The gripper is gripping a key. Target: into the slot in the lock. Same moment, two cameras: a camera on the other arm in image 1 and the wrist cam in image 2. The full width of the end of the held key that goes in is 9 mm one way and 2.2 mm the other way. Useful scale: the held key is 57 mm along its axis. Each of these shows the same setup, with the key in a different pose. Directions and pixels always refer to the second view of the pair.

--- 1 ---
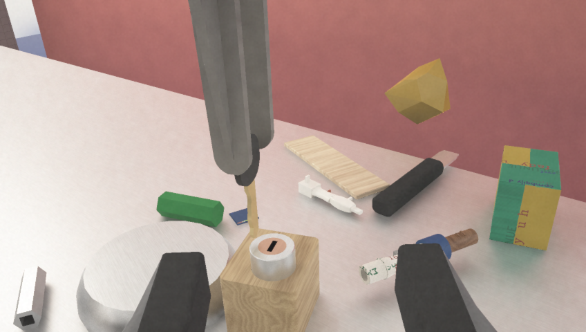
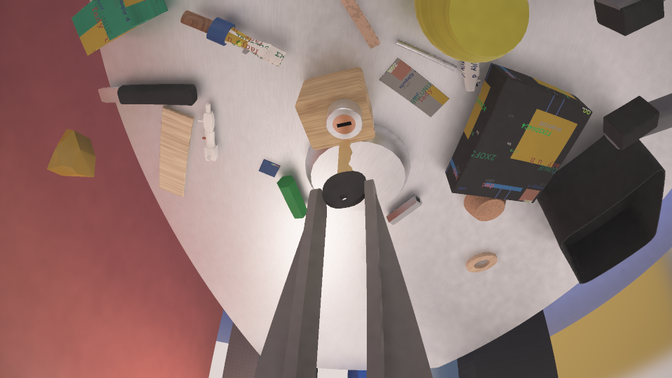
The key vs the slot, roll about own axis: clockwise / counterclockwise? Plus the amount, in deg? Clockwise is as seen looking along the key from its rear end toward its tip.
0.0 degrees

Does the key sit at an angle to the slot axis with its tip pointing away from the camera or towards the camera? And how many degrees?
0.0 degrees
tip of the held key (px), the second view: (346, 140)
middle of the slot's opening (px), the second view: (344, 124)
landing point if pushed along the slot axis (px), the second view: (346, 137)

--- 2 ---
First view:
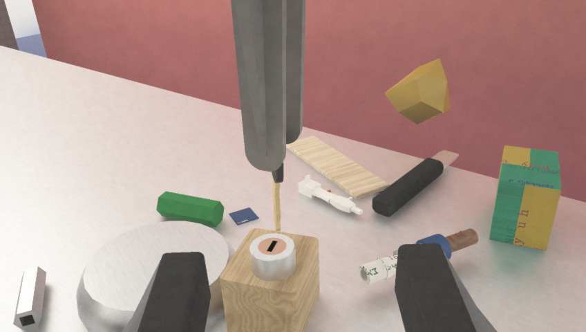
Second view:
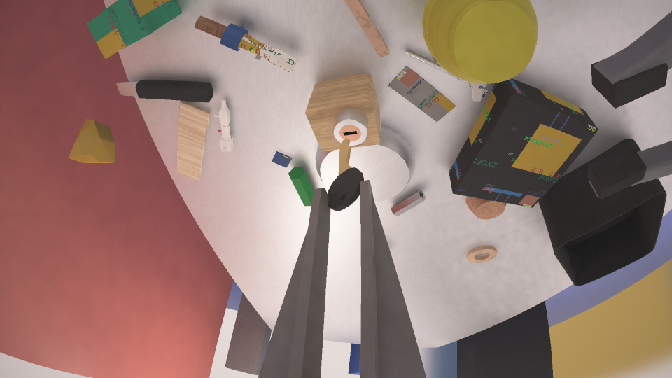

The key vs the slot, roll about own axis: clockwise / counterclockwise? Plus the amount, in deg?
counterclockwise, 29.2 degrees

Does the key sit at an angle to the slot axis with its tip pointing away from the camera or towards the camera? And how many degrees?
away, 5.3 degrees
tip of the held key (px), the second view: (346, 139)
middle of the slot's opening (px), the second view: (350, 133)
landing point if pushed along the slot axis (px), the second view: (347, 129)

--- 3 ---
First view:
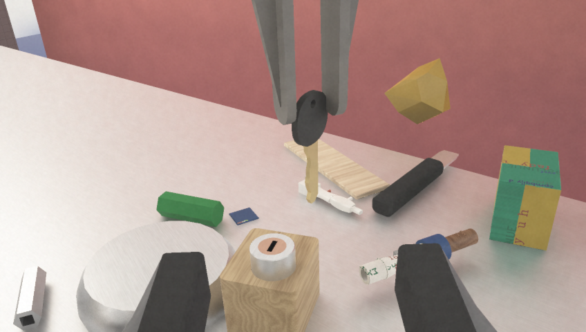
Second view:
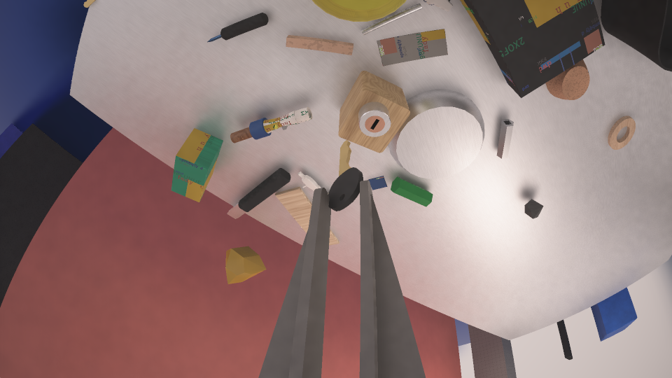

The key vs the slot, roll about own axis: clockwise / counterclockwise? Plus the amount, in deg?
clockwise, 17.9 degrees

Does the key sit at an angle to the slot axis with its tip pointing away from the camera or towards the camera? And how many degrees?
away, 2.4 degrees
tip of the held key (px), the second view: (346, 142)
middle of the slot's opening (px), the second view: (374, 124)
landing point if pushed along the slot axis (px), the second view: (346, 121)
